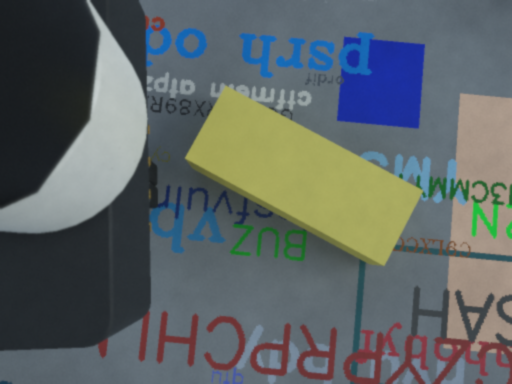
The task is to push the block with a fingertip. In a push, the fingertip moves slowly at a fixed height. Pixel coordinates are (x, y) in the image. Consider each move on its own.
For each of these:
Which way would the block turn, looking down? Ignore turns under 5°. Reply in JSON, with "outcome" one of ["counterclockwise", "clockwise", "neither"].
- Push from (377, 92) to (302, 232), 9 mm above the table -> {"outcome": "clockwise"}
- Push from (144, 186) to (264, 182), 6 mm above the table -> {"outcome": "clockwise"}
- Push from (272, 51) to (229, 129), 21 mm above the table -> {"outcome": "counterclockwise"}
